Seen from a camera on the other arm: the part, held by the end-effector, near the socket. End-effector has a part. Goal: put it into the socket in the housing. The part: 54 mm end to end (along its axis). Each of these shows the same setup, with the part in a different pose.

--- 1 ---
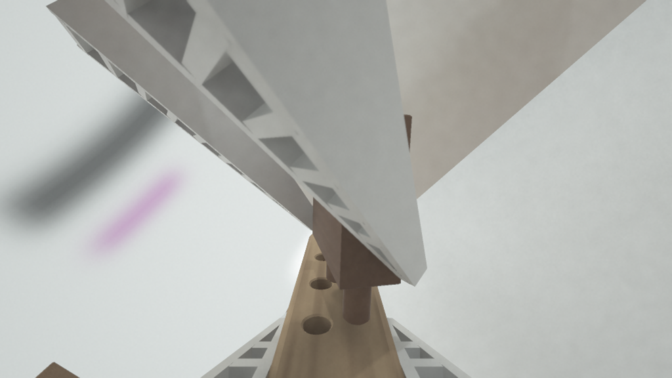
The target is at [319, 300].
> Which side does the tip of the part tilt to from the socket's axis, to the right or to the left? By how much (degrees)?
1.8° left
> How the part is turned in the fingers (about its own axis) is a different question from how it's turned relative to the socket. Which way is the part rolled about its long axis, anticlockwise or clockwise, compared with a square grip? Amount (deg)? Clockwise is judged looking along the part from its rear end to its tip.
20.0° clockwise
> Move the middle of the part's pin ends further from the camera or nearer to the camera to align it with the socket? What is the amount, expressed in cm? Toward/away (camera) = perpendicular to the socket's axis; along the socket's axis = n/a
0.4 cm further
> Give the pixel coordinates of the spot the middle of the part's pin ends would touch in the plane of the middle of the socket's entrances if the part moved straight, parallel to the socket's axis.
[345, 306]
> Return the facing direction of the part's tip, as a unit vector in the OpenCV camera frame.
[-0.03, 0.99, 0.14]
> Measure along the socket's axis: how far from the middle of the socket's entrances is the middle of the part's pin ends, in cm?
0.4 cm

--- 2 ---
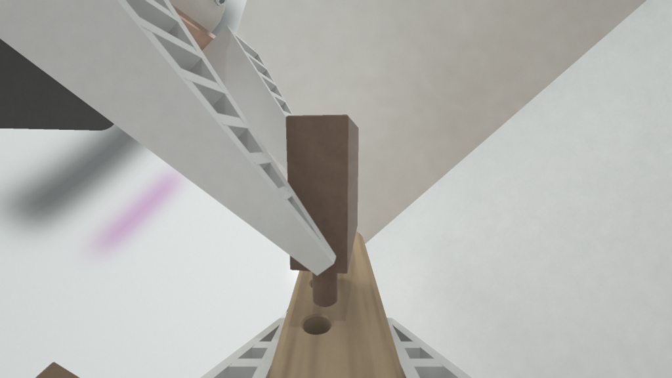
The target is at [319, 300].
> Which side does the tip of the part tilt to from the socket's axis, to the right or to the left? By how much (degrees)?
0.0°
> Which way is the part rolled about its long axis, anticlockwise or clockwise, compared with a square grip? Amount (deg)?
1.1° clockwise
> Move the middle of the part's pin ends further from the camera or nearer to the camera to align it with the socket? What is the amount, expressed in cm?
0.4 cm nearer
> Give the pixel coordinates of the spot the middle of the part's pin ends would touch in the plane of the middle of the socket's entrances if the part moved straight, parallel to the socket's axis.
[331, 293]
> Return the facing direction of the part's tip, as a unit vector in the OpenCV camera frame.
[0.00, 0.99, 0.16]
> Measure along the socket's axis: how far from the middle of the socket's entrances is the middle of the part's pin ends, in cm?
0.4 cm

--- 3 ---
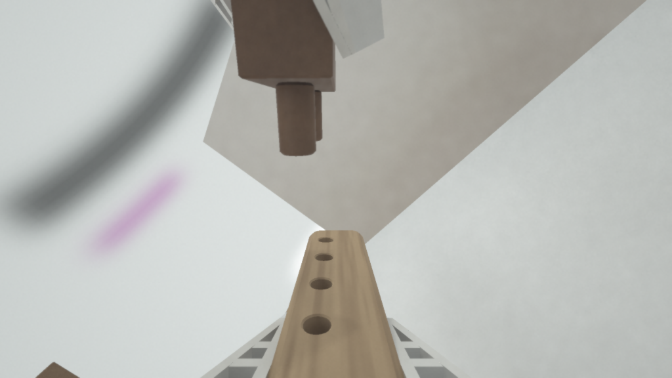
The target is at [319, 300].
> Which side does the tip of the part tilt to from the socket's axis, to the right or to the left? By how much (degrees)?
1.0° right
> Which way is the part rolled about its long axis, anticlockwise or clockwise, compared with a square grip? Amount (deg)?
24.6° clockwise
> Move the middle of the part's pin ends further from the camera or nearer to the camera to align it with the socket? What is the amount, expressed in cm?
1.4 cm further
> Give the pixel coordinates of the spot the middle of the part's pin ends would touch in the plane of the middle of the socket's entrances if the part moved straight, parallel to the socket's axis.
[308, 329]
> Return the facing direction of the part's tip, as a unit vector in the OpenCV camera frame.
[0.00, 0.96, 0.29]
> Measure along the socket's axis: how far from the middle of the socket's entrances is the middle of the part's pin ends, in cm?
5.1 cm

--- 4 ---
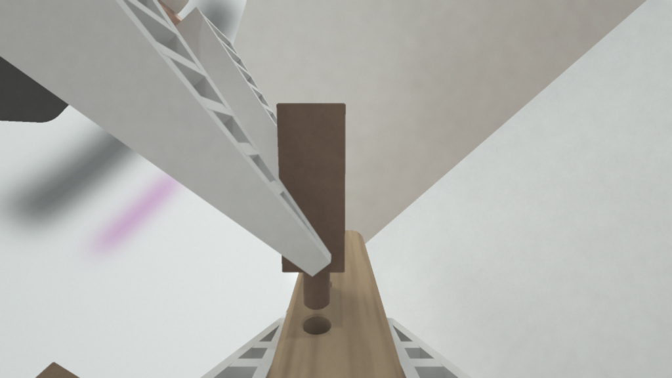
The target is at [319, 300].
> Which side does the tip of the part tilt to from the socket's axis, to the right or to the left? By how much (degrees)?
0.0°
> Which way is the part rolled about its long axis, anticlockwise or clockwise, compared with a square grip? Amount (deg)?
0.0°
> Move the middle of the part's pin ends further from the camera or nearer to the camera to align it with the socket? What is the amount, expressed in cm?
0.0 cm
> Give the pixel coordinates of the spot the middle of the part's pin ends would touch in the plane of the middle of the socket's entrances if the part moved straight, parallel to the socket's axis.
[319, 300]
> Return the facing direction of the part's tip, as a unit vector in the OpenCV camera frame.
[0.00, 0.99, 0.16]
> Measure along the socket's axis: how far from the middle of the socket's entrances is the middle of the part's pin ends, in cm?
0.6 cm

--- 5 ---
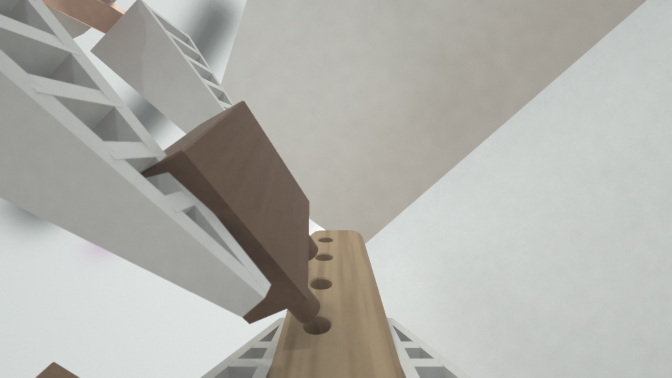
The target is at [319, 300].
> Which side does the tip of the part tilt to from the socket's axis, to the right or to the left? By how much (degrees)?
27.9° right
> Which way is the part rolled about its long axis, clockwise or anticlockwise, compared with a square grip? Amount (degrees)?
4.8° clockwise
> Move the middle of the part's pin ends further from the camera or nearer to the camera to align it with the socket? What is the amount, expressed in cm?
0.2 cm further
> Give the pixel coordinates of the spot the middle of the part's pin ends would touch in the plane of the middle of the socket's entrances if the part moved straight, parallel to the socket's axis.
[310, 305]
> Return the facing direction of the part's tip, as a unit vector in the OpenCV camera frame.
[0.44, 0.77, 0.46]
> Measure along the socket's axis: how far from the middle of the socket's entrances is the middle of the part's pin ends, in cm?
0.9 cm

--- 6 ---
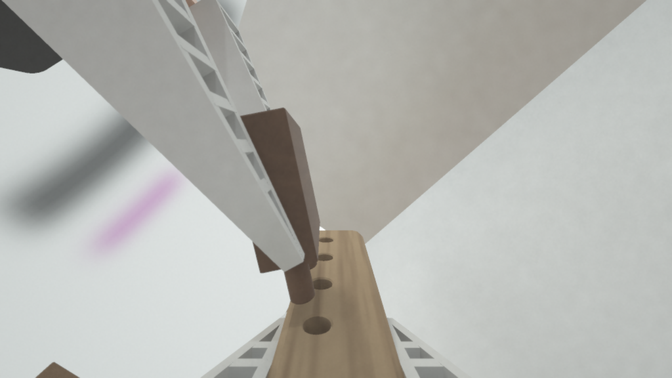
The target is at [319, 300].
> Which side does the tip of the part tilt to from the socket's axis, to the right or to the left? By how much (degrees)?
11.0° right
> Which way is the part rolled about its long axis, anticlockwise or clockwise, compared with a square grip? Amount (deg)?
0.4° anticlockwise
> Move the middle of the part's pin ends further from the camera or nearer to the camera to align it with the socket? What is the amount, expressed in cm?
0.4 cm nearer
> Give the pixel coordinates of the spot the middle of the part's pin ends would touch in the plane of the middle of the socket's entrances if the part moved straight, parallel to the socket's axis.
[306, 294]
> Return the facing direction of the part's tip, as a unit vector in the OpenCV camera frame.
[0.19, 0.97, 0.12]
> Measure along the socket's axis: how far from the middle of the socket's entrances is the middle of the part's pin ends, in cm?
0.5 cm

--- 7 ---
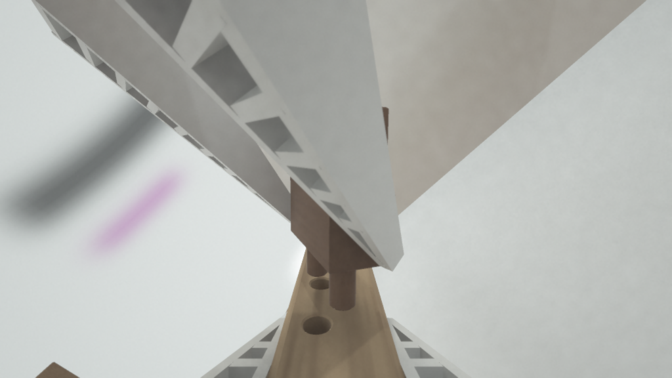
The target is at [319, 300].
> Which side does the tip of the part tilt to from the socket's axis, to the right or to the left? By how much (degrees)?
0.6° left
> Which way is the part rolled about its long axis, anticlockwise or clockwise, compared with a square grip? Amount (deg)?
15.6° clockwise
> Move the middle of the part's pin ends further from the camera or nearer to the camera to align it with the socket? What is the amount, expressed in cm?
0.1 cm further
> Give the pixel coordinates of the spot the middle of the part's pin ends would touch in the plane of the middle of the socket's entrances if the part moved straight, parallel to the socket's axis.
[328, 302]
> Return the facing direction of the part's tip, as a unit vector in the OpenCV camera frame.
[-0.01, 0.99, 0.10]
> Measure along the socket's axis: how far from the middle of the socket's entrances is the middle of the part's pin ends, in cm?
0.6 cm

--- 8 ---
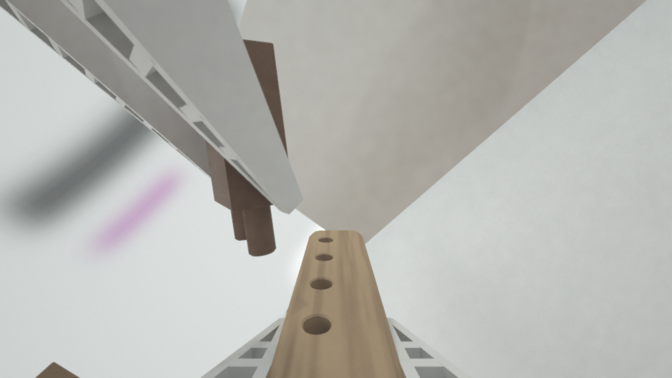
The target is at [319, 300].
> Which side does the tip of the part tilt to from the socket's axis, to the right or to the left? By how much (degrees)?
5.7° right
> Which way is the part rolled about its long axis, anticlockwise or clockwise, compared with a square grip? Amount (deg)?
10.4° clockwise
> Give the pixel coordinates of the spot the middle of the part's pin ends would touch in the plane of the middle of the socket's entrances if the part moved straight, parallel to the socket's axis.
[256, 301]
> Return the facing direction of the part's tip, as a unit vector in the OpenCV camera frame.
[0.12, 0.99, 0.08]
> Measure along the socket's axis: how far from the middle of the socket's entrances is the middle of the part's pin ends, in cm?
2.0 cm
